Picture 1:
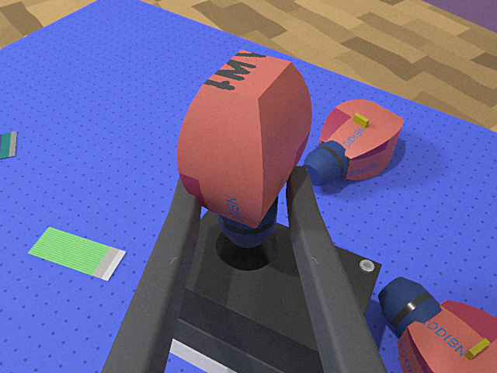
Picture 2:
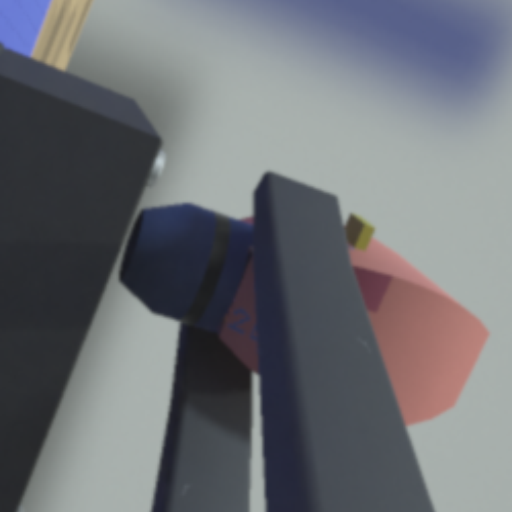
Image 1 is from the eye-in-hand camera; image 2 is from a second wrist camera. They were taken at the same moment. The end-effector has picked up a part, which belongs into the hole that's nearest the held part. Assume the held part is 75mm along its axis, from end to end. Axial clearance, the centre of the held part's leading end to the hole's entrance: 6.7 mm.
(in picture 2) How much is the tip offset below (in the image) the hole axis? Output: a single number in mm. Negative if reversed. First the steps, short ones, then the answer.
Tip at (130, 245), hole at (97, 237)
Gap along the axis ≈ 6.7 mm
Pushed straight in, it lands at (98, 233)
Its miss has a component of 3.8 px toward the top of the picture
Scale that way ≈ 5.13 px/mm
Offset = 3.8 / 5.13 = 0.7 mm
Answer: -0.7
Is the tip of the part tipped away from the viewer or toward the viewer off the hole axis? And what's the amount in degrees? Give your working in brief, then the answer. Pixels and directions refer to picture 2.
Tip at (130, 245)
50 mm back along its center line: (351, 316)
If it were straight, that would be at (346, 319)
The difference has a component of 4.2 px toward the viewer
At about 2.06 px/mm, that's 4.2 / 2.06 = 2.0 mm
Its rear end leans asin(2.0 / 50) = 2° that way, so its tip points away from the viewer
Answer: Away, 2°
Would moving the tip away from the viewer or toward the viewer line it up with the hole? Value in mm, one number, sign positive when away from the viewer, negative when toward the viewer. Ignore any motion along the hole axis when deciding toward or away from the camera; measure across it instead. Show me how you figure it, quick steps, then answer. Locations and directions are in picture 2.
Picture 2: tip at (130, 245), hole at (97, 237)
Picture 1: tip at (247, 233), hole at (246, 245)
Let g be the gap along the axis, d the offset away from picture 2's camera, and s the offset downward in picture 2
s ≈ -0.7 mm
In picture 2 it looks 6.5 mm out along the axis: 0.99 g - 0.13 d = 6.5
In picture 1 it looks 5.1 mm out along the axis: 0.64 g + 0.6 d - 0.48 s = 5.1
Solving: g = 6.7 mm, d = 0.8 mm
Answer: -0.8
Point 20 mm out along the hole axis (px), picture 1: (249, 213)
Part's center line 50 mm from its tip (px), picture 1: (248, 138)
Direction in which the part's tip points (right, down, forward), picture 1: [0.00, 0.72, 0.69]
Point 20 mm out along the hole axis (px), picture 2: (192, 270)
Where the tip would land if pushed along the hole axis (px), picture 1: (246, 243)
